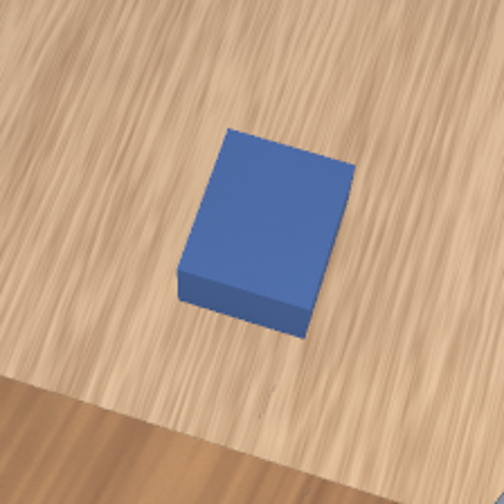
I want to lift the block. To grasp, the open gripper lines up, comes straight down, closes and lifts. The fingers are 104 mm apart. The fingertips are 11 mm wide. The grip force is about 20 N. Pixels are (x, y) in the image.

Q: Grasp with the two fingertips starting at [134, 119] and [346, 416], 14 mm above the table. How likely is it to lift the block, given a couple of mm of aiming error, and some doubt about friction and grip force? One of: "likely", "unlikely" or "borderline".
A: borderline
